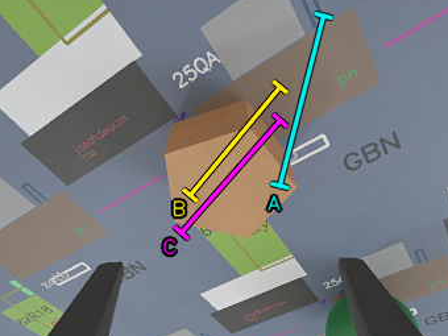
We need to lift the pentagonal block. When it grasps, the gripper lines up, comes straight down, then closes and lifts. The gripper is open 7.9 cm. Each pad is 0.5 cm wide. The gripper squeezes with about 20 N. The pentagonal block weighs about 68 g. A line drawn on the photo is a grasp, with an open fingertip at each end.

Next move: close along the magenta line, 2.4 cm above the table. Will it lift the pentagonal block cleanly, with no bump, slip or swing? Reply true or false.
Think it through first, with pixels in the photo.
Open fingertips: [181, 232] and [280, 120]
Way in: clear.
The fingers overlap it by 0.6 cm from their tips.
Width at the pads: 5.7 cm
Once gripped, the pads press on it about 20° from head-on.
Weight: about 68 g
Center of mass: [226, 171], 0.1 cm horizontally from the middle of where it's gripped
The pads can hold that.
Answer: true
